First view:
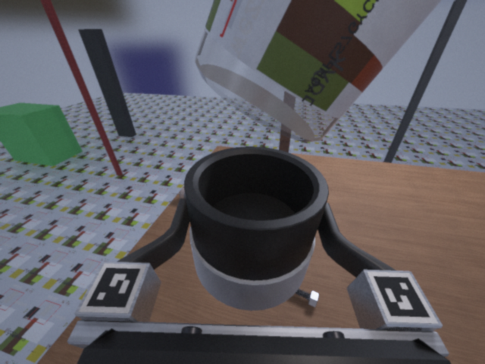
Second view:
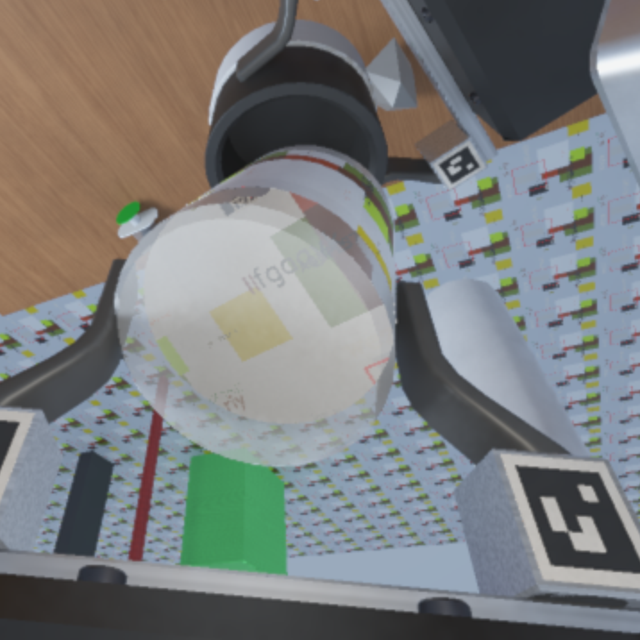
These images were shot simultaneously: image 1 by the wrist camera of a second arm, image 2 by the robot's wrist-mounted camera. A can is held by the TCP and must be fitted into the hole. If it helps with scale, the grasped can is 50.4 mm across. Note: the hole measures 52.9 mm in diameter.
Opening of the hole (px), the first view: [255, 176]
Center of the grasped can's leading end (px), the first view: [261, 100]
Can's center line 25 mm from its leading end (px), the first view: [306, 22]
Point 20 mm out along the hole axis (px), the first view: [258, 134]
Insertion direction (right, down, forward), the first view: [-0.02, 0.82, 0.57]
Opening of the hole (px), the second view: [294, 168]
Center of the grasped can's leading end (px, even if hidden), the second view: [306, 228]
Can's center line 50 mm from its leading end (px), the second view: [265, 302]
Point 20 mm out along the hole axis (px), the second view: [296, 203]
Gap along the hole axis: 34 mm
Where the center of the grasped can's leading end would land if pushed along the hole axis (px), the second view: [301, 164]
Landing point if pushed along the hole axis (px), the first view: [255, 179]

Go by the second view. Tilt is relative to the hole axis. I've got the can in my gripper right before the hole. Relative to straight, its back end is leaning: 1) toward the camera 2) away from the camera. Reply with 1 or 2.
1

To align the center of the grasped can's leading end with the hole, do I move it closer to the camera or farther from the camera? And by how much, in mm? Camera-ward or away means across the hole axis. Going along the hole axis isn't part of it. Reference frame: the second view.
Farther, 1 mm

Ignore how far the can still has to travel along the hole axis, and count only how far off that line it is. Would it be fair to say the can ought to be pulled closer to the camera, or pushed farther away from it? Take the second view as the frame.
pushed

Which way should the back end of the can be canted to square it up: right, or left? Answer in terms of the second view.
It should be canted right.

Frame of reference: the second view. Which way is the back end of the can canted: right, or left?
It's canted left.

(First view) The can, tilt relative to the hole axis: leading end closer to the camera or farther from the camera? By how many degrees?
Farther, 1°

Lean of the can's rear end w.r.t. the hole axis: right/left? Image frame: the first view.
Right

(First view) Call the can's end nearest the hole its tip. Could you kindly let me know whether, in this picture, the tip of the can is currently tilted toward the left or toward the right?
The tip is tilted toward the left.
